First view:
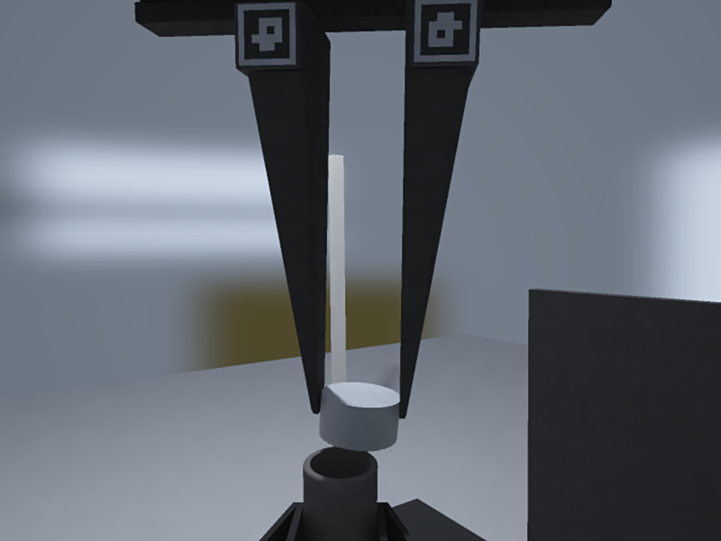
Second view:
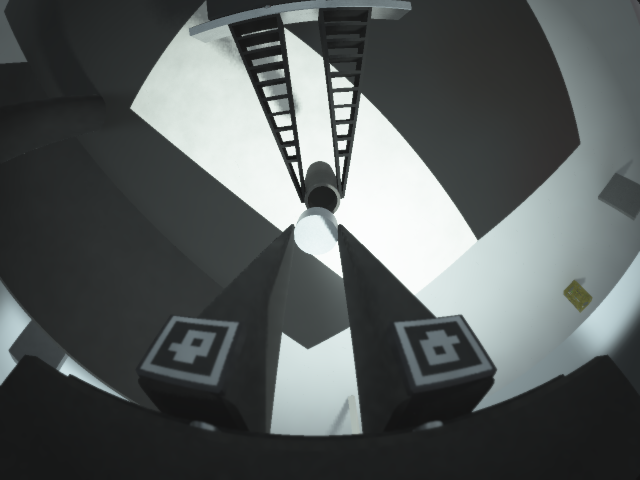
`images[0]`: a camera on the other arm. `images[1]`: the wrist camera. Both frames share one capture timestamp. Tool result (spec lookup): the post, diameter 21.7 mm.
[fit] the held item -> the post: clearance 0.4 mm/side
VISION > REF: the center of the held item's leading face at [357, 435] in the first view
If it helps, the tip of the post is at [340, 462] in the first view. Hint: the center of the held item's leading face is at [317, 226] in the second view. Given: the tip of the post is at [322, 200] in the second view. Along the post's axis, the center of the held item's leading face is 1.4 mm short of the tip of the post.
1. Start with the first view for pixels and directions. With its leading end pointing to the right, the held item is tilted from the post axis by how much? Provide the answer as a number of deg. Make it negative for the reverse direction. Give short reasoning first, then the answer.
Leading end at [357, 435]
10 mm back along its center line: [360, 404]
If it were straight, that would be at [357, 405]
The difference has a component of 2.6 px to the right
At about 3.15 px/mm, that's 2.6 / 3.15 = 0.8 mm
Its tail end leans asin(0.8 / 10) = 5° that way, so its leading end points to the left
Answer: -5

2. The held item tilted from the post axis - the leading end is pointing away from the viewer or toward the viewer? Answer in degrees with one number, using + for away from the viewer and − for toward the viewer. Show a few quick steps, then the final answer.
Leading end at [357, 435]
10 mm back along its center line: [360, 404]
If it were straight, that would be at [357, 405]
The difference has a component of 0.7 px away from the viewer
At about 1.21 px/mm, that's 0.7 / 1.21 = 0.6 mm
Its tail end leans asin(0.6 / 10) = 3° that way, so its leading end points toward the viewer
Answer: -3

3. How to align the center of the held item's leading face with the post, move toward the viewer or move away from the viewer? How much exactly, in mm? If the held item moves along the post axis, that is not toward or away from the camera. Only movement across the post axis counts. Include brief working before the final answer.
The first view: leading end at [357, 435], post at [340, 462]
The second view: leading end at [317, 226], post at [322, 200]
Let g be the gap along the axis, d the offset away from the first view's camera, and s the offset to the right in the first view
s ≈ 5.1 mm
In the first view it looks 8.2 mm out along the axis: 0.89 g + 0.46 d - 0.01 s = 8.2
In the second view it looks 15.3 mm out along the axis: 0.25 g + 0.97 d + 0.03 s = 15.3
Solving: g = 1.4 mm, d = 15.3 mm
Answer: toward, 15.3 mm
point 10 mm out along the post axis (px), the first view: [340, 430]
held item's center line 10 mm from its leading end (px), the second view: [316, 233]
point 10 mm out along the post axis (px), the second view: [323, 205]
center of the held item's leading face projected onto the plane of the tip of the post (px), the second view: [317, 225]
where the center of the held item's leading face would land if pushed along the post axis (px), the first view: [357, 439]
